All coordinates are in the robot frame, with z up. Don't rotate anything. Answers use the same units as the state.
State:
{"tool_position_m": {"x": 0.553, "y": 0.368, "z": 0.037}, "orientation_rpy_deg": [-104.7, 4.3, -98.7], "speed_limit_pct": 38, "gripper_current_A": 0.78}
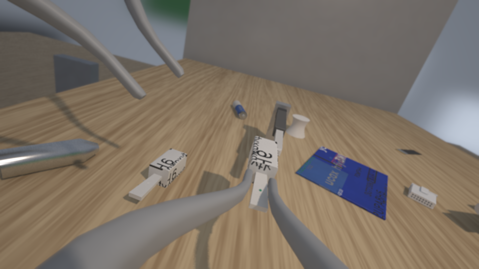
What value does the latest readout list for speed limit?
38%
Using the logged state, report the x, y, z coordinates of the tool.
{"x": 0.553, "y": 0.368, "z": 0.037}
